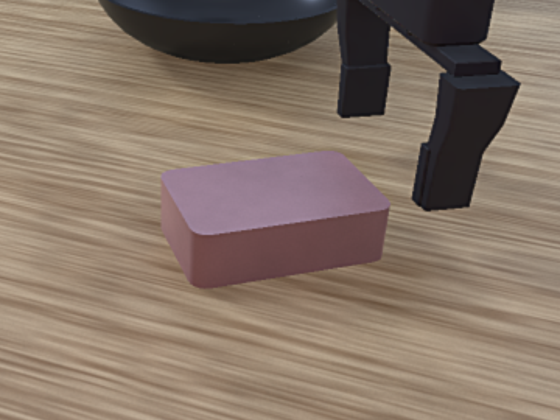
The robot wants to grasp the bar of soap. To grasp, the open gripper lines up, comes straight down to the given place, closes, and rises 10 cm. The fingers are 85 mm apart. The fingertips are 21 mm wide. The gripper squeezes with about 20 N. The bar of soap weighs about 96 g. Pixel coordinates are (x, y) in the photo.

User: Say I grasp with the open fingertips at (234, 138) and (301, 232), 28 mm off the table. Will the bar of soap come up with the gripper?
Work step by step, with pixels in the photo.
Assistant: Way in: clear.
Between the pads: nothing. They close 2 mm short of it.
Answer: No.
